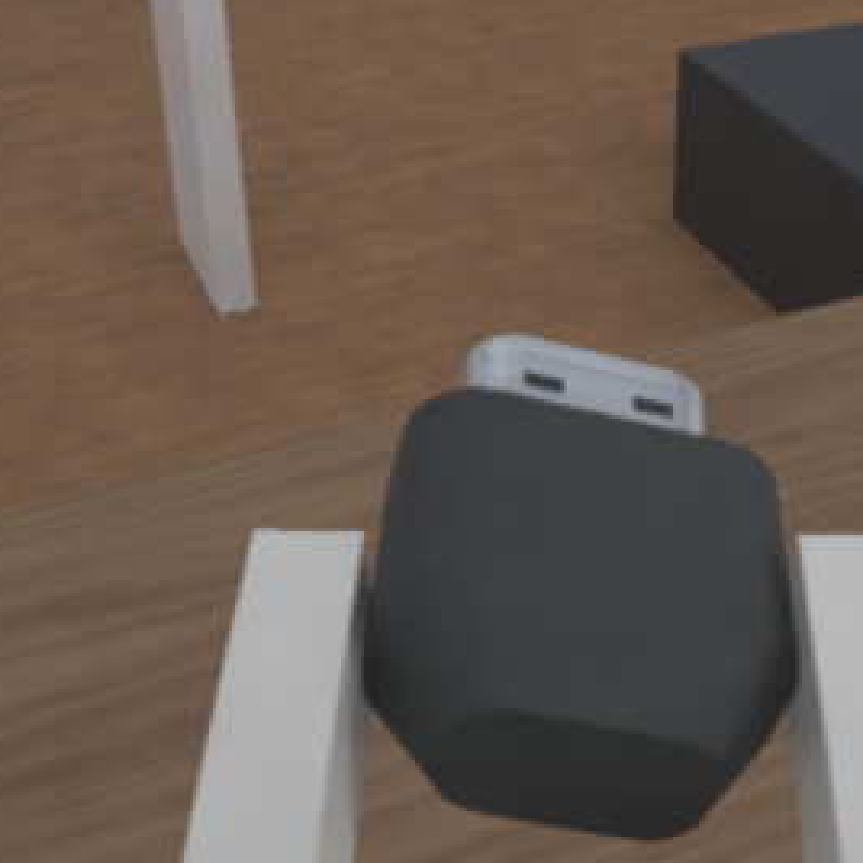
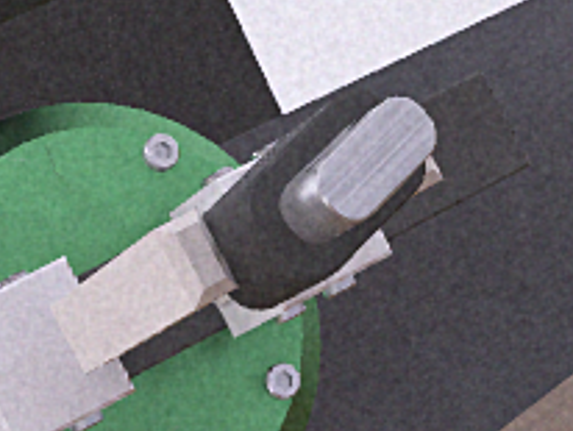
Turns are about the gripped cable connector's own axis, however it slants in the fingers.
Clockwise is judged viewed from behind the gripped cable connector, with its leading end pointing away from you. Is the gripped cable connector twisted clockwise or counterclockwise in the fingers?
Clockwise

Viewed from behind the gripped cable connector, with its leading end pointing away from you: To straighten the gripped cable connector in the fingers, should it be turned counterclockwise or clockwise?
Counterclockwise
